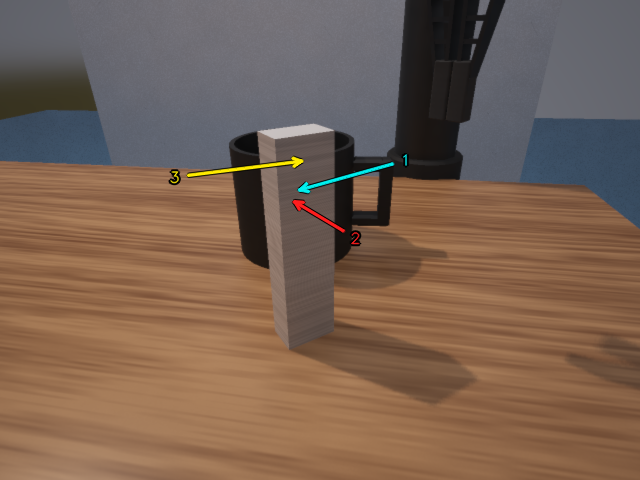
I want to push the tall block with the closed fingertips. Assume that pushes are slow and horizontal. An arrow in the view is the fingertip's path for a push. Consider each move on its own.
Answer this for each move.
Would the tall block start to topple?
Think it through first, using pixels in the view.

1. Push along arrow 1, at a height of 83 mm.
Center of mass: (300, 244)
Path: (392, 164) to (299, 189)
The push is 83 mm up, and the edge of the base is 15 mm past the center of mass.
Tipping takes table friction over about 0.2, and most tables have more.
Answer: Yes.

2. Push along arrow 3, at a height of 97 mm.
Center of mass: (300, 244)
Path: (188, 175) to (301, 161)
The push is 97 mm up, and the edge of the base is 14 mm past the center of mass.
Tipping takes table friction over about 0.1, and most tables have more.
Answer: Yes.
